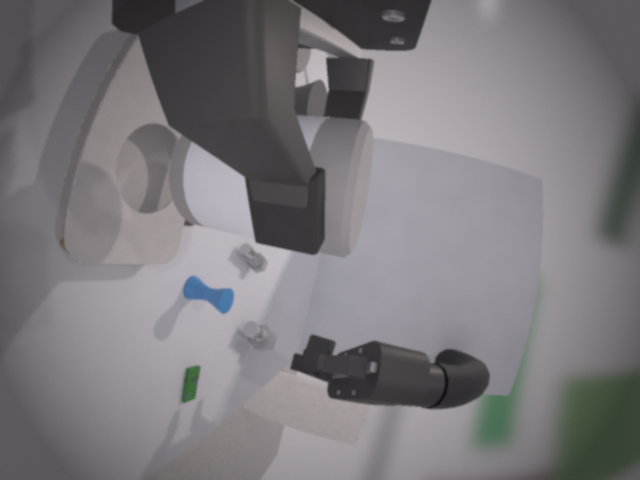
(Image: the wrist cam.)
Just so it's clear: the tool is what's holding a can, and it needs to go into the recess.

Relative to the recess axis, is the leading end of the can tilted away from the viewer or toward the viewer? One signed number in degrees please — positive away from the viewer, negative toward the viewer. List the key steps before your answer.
If it were straight, the can would be seen about 48° from end-on
It's seen about 48° from end-on
Its rear end leans 48 - 48 = 0°
Answer: 0
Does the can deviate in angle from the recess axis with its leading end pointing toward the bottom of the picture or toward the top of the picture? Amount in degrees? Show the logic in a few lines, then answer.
Leading end at (206, 171)
50 mm back along its center line: (317, 183)
If it were straight, that would be at (317, 183)
The difference has a component of 0.1 px toward the bottom of the picture
At about 2.86 px/mm, that's 0.1 / 2.86 = 0.0 mm
Its rear end leans asin(0.0 / 50) = 0° that way
Answer: 0°
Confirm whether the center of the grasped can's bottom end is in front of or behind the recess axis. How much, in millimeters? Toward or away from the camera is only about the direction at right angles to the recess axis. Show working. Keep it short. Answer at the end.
Leading end at (206, 171), recess at (153, 168)
Gap along the axis ≈ 39.6 mm
Pushed straight in, it lands at (153, 168)
Its miss has a component of 0.2 px toward the viewer
Scale that way ≈ 1.44 px/mm
Offset = 0.2 / 1.44 = 0.1 mm
Answer: 0.1 mm in front
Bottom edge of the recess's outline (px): (151, 213)
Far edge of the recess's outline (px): (184, 170)
